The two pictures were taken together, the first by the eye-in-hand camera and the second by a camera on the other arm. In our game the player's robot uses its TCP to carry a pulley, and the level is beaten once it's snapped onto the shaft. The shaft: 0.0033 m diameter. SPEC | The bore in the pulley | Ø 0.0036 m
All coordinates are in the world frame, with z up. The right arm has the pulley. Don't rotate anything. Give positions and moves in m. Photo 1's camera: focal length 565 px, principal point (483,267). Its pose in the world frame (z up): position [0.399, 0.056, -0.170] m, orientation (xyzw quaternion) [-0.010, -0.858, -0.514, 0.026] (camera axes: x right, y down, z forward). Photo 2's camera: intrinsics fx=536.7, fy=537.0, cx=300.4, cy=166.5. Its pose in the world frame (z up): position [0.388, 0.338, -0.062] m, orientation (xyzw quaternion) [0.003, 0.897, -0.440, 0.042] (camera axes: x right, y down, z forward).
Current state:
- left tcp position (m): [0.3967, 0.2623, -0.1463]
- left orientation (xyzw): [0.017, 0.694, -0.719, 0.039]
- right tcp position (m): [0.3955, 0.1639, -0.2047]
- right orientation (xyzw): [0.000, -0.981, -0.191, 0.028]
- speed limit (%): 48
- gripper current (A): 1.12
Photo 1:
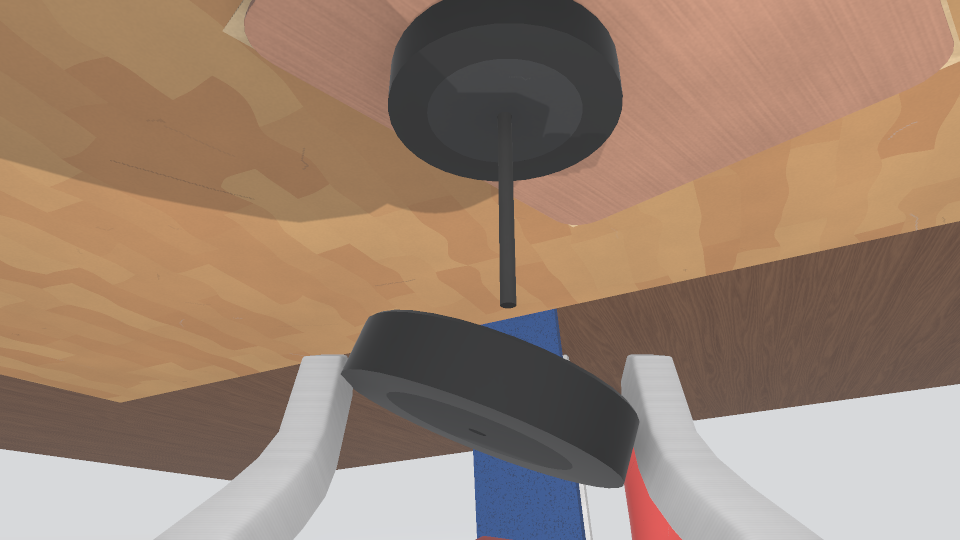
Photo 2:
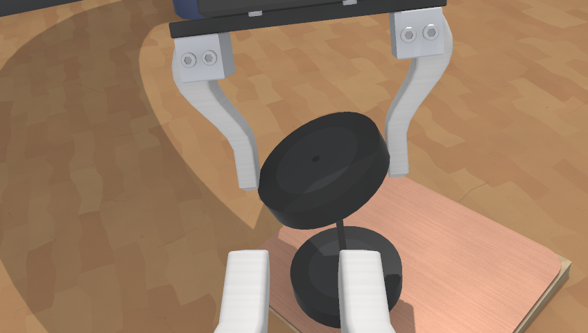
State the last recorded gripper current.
1.12 A
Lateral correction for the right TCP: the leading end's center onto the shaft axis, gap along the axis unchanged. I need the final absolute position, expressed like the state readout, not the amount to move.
[0.3934, 0.1621, -0.2045]
